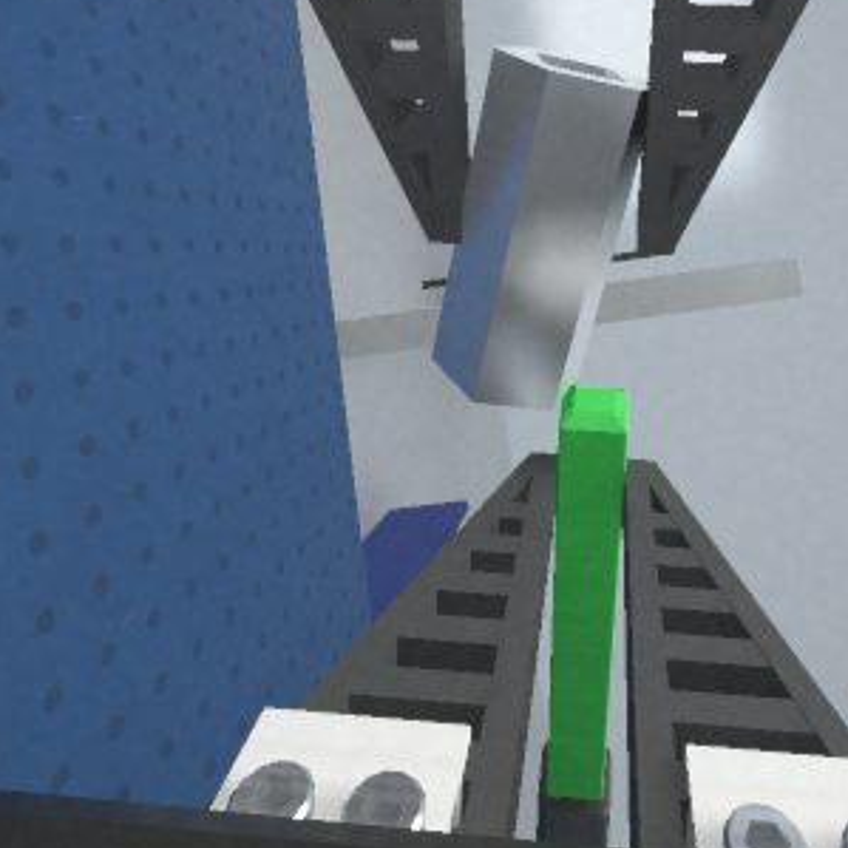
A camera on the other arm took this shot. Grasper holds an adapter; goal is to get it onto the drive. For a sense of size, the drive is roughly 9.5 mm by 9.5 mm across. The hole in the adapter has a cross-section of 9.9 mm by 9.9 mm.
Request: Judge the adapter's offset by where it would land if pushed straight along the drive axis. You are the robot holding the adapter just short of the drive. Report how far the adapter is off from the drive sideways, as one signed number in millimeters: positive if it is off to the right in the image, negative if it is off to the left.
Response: -12.4 mm
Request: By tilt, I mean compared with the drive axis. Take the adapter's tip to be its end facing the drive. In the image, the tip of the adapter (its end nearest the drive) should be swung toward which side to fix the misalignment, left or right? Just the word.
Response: right
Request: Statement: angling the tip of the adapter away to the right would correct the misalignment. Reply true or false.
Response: true
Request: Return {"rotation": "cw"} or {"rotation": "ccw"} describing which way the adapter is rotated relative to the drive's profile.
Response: {"rotation": "ccw"}
